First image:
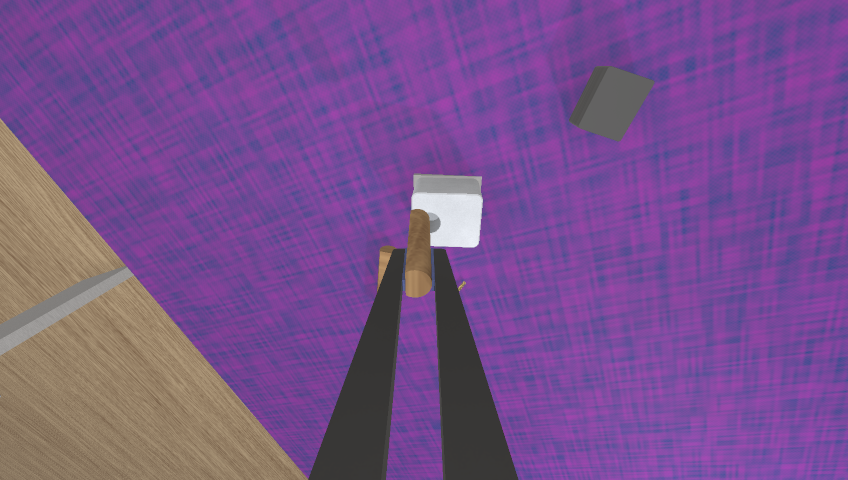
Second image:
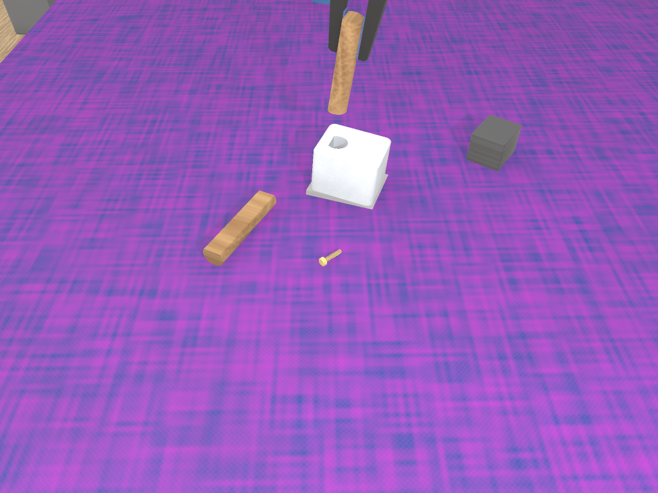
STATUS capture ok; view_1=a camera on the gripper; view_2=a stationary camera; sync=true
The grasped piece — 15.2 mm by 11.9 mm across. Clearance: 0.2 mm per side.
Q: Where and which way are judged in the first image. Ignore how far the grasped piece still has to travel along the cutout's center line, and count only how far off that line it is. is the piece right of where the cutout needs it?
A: no
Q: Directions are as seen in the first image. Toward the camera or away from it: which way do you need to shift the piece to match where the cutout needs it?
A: Away
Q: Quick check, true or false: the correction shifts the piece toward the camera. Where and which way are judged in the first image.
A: False
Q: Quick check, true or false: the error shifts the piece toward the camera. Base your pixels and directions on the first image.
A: True
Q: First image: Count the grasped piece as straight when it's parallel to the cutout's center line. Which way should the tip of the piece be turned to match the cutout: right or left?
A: Right
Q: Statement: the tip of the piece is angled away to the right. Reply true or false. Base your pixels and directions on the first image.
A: false
